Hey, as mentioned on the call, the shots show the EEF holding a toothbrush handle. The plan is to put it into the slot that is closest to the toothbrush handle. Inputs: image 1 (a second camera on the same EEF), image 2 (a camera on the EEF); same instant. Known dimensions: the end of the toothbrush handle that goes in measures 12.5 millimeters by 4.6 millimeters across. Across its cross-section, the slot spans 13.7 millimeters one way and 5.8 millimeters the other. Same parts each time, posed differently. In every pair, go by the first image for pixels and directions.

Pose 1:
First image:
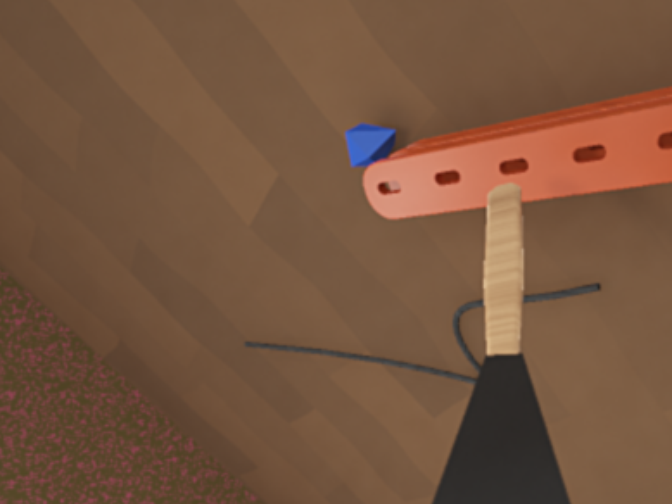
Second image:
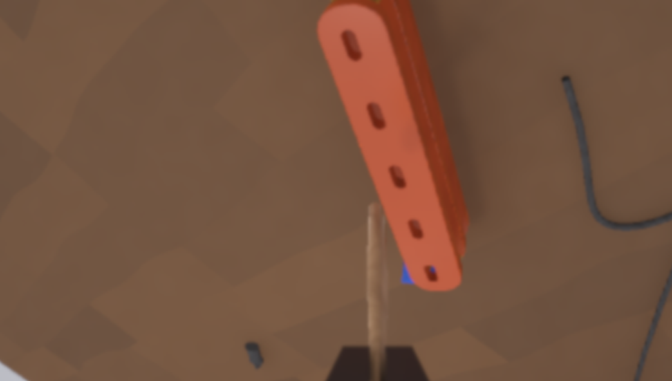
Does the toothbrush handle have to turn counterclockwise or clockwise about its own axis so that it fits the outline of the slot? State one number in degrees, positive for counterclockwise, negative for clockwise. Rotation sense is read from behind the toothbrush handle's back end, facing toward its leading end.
2
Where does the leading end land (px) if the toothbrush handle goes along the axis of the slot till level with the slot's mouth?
[534, 163]

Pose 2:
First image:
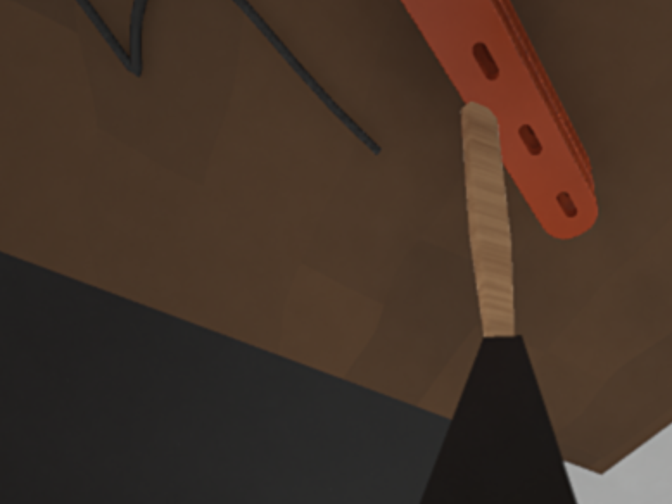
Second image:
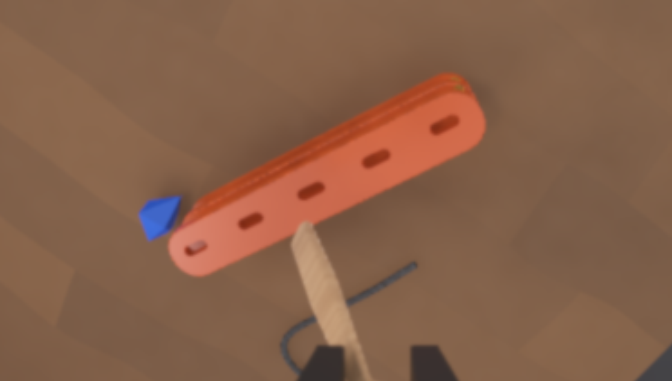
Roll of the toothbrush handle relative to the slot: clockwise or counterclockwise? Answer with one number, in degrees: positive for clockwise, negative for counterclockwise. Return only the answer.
-31
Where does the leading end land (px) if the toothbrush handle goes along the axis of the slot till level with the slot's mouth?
[485, 66]

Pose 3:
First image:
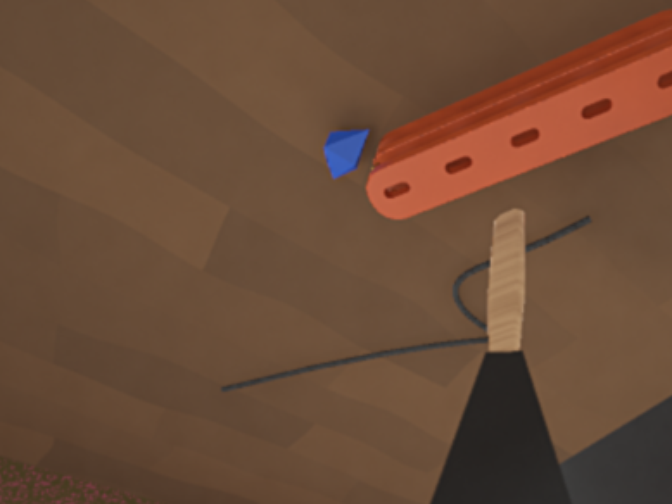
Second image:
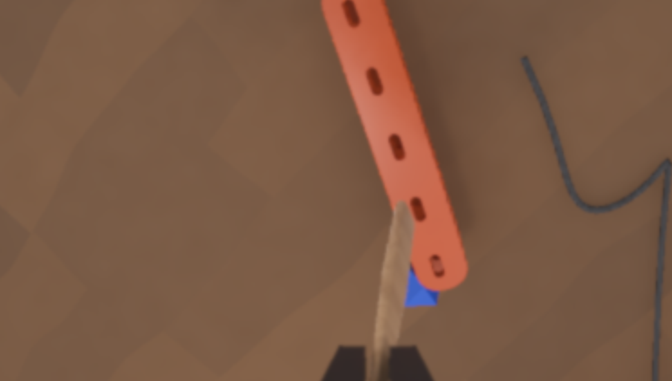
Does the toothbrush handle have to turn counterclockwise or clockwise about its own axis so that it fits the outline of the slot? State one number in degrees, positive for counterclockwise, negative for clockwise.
-3
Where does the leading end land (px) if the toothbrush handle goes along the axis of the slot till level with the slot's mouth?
[507, 146]
